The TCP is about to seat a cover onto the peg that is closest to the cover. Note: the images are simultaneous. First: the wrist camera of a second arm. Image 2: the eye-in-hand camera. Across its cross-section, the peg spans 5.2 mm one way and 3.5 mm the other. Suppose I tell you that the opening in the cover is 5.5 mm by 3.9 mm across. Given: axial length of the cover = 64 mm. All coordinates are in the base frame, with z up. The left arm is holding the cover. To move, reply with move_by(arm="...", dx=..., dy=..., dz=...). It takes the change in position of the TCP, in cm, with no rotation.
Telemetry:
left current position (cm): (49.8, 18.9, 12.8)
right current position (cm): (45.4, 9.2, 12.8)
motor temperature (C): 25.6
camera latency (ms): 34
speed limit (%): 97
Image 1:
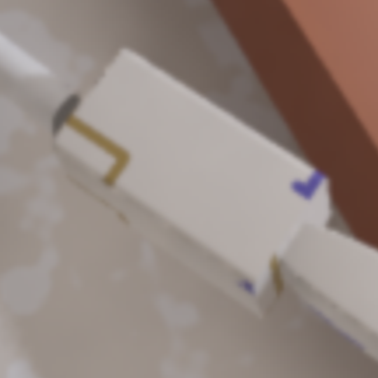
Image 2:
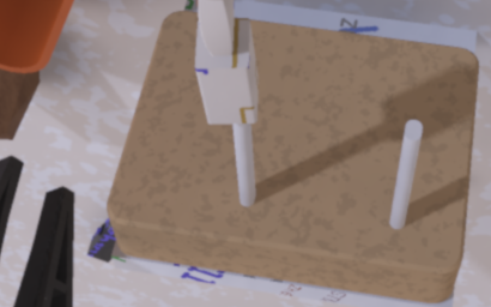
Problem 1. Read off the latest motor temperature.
25.6 C
